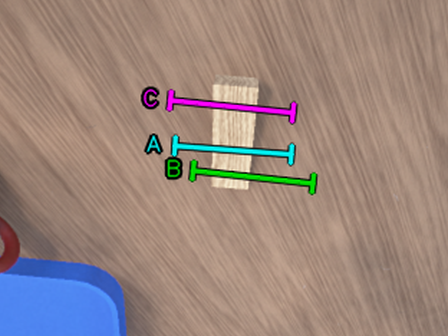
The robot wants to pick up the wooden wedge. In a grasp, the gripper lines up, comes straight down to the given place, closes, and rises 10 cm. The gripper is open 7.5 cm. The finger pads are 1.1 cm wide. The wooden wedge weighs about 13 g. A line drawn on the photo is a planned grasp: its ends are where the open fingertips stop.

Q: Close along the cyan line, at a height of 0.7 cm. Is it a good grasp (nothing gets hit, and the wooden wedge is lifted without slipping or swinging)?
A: Yes
